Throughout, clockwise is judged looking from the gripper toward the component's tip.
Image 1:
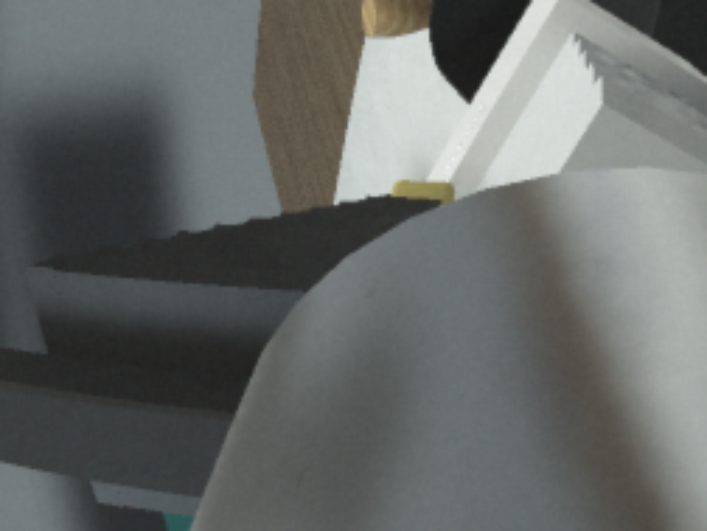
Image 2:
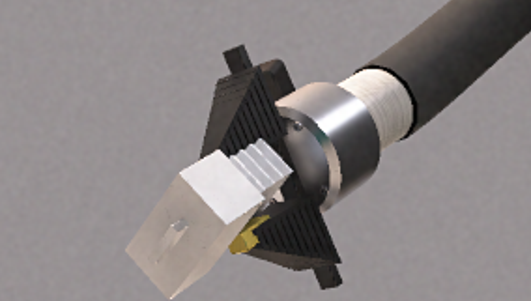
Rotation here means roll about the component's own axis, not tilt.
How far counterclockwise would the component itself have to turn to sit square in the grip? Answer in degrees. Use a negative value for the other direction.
28

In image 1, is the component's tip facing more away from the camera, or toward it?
away

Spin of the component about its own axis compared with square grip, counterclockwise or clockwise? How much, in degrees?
28° clockwise
